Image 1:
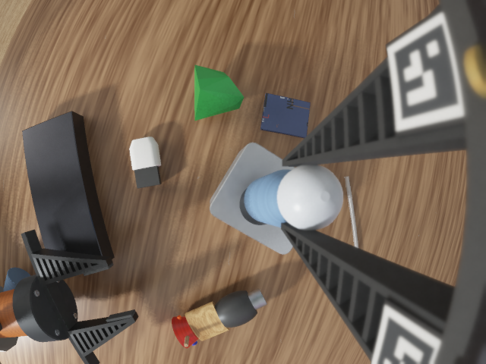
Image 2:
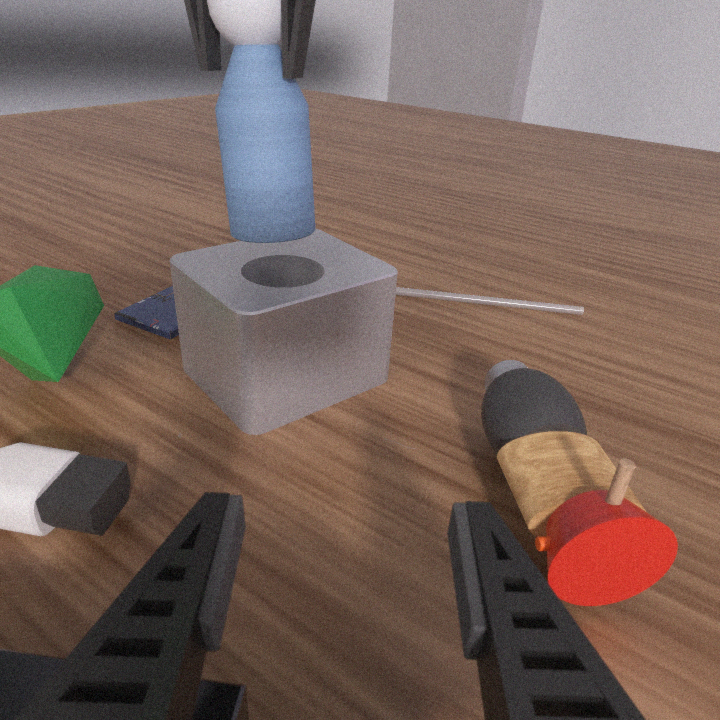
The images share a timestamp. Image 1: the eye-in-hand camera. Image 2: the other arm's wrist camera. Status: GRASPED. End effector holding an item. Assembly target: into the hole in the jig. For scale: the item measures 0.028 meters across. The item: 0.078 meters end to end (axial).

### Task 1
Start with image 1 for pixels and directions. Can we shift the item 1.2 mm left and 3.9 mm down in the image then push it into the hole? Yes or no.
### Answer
No. Swing the item's rear end 3° left and 6° down in the image, pivoting on its leading end. Then make that move, and push it straight in.
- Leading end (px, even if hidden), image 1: [266, 199]
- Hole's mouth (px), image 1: [260, 204]
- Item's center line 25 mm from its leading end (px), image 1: [278, 199]
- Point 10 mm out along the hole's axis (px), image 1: [263, 205]
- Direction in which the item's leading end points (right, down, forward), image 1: [-0.17, 0.08, 0.98]
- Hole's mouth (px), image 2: [283, 270]
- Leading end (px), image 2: [273, 232]
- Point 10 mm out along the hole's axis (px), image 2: [282, 242]
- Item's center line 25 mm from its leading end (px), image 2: [266, 152]
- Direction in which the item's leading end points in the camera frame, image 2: [0.02, 0.89, 0.45]
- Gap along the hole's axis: 12.4 mm
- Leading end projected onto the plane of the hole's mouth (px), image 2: [274, 267]
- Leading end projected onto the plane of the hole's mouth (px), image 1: [262, 198]
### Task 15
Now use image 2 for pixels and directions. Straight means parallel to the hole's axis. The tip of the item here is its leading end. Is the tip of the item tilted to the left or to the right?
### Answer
The tip is tilted to the right.
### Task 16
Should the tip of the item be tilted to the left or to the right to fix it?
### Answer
The tip should be tilted to the left.
